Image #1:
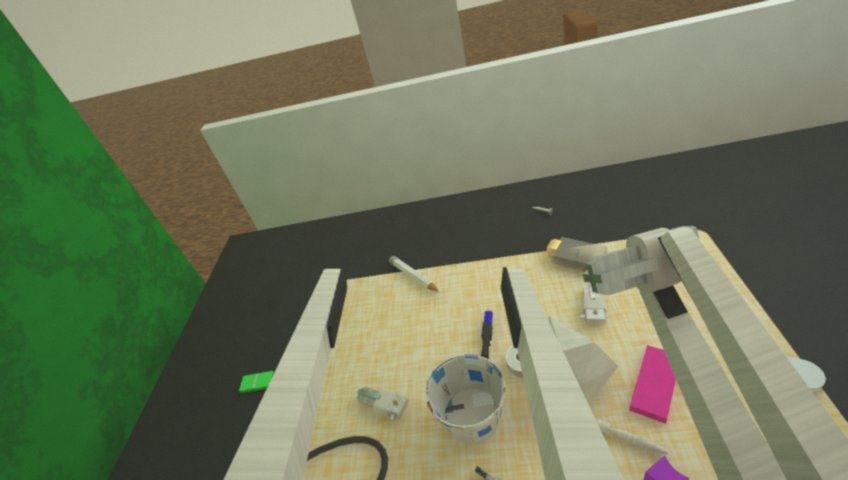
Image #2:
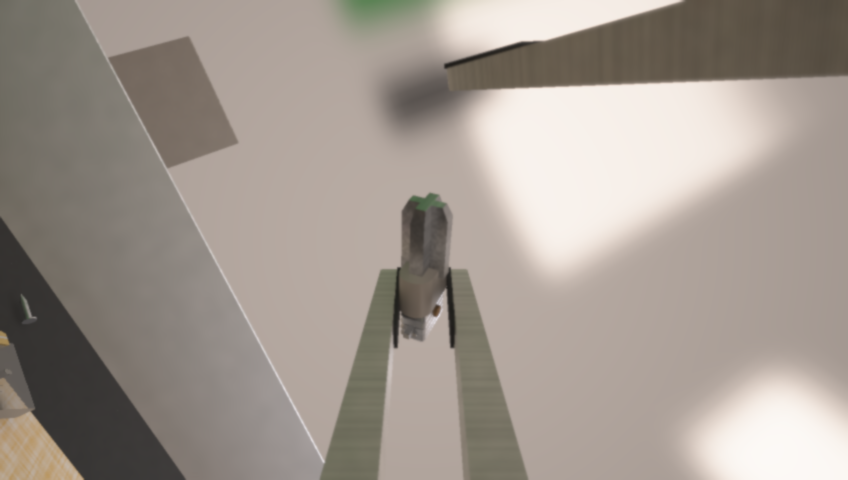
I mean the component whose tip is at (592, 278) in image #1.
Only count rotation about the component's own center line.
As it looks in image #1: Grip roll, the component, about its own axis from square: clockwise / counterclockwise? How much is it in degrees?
clockwise, 23.0 degrees
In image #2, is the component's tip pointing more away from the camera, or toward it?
toward
